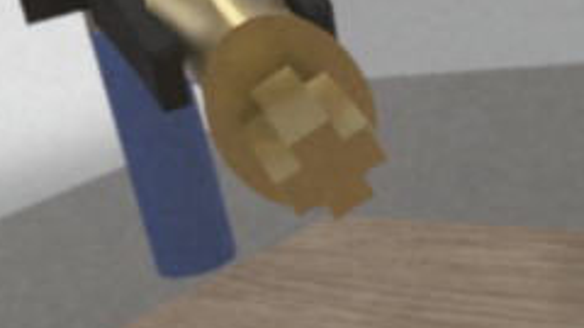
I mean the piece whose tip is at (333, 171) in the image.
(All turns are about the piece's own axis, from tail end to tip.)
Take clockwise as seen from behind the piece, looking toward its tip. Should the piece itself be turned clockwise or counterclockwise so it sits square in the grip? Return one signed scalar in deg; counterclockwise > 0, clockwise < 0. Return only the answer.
20
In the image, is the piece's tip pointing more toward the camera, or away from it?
toward
